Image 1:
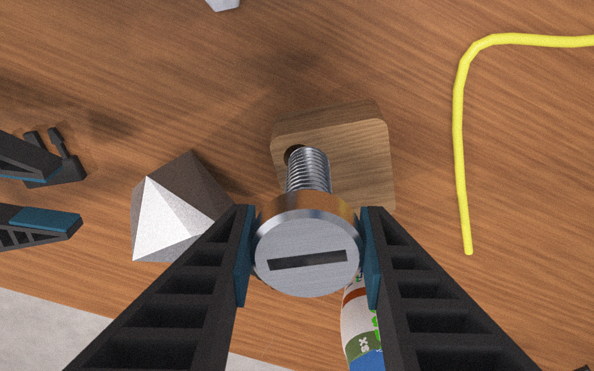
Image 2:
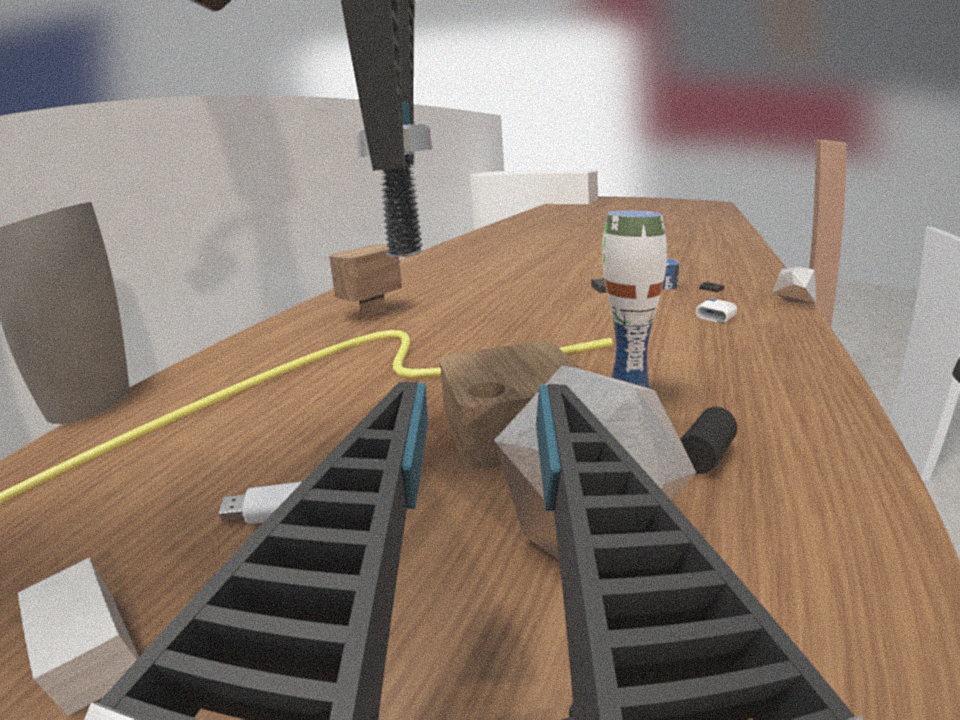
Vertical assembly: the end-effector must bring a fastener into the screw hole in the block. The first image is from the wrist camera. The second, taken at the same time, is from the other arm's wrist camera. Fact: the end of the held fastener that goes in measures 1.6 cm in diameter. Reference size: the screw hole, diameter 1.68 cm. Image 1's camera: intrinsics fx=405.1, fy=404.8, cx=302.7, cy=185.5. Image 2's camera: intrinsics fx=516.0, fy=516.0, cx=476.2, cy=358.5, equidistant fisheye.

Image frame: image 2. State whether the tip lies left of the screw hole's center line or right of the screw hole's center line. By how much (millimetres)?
Left, 30.2 mm
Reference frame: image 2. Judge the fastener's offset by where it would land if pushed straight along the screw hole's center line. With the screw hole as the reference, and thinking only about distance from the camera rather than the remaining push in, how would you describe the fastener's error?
Further from the camera than the target
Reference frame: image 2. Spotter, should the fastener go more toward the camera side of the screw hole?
Yes
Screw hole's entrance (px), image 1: (298, 158)
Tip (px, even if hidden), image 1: (308, 164)
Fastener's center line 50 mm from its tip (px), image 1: (307, 252)
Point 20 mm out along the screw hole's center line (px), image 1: (298, 176)
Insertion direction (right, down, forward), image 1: [0.00, -0.52, 0.85]
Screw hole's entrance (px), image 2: (486, 389)
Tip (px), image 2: (405, 253)
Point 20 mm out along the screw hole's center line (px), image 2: (484, 348)
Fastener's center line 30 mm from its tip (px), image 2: (398, 182)
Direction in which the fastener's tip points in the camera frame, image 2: [0.06, 0.92, 0.40]
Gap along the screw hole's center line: 63.7 mm
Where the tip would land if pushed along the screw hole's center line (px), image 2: (420, 390)
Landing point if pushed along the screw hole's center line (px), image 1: (307, 104)
